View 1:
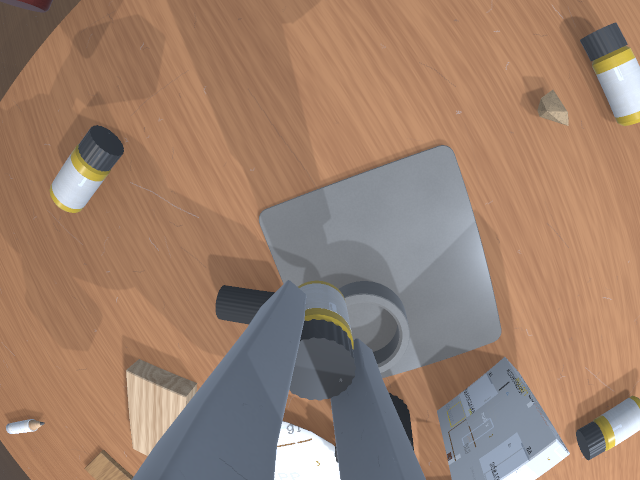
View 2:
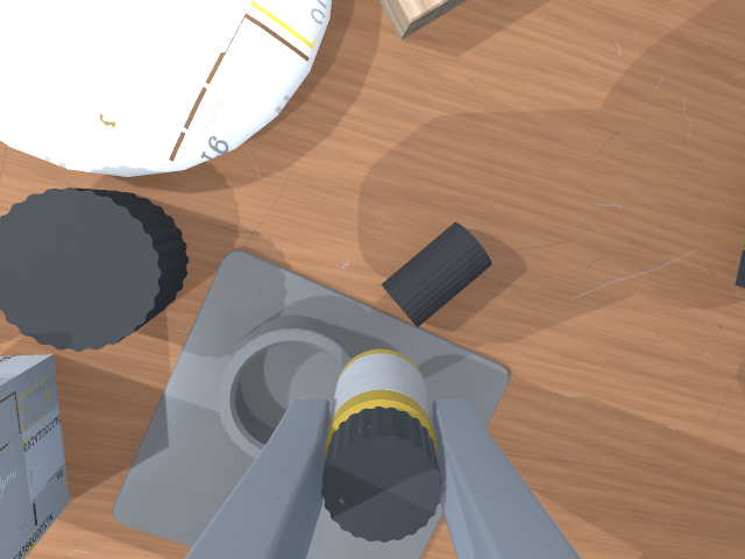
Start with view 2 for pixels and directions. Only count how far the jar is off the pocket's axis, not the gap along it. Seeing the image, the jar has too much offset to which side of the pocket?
The right
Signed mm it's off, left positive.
-25 mm
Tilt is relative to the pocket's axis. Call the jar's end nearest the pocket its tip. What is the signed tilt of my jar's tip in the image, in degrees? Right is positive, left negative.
8°
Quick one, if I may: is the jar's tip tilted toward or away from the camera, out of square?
Toward
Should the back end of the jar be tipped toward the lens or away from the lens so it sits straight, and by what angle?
Toward the lens, 3°
